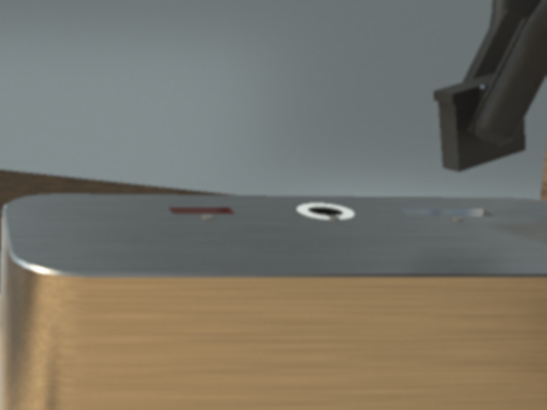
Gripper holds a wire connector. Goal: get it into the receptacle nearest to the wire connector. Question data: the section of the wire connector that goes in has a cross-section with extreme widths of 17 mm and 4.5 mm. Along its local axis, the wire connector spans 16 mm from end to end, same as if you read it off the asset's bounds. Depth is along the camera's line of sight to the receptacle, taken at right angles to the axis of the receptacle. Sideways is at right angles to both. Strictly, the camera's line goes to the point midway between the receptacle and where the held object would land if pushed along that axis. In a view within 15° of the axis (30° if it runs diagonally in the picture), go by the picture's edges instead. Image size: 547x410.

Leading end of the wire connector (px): (484, 159)
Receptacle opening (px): (447, 212)
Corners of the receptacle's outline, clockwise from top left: (399, 208), (483, 209), (494, 216), (409, 215)
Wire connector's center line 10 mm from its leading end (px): (481, 110)
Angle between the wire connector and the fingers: 30°

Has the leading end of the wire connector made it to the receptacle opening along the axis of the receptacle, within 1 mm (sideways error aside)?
No
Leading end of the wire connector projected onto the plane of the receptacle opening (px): (477, 212)

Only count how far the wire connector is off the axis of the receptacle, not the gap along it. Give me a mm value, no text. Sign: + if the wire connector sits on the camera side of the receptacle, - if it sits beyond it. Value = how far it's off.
-2.5

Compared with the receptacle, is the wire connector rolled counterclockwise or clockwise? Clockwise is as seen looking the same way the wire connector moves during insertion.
Counterclockwise

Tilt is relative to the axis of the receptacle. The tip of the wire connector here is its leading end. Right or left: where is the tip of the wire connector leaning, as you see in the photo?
right

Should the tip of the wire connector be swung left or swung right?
It should be swung left.

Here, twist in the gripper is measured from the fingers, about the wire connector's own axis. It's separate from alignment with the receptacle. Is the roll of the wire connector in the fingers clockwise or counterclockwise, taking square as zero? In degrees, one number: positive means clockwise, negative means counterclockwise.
-29

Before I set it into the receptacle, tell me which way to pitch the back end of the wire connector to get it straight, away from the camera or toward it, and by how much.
Away from the camera by 5°
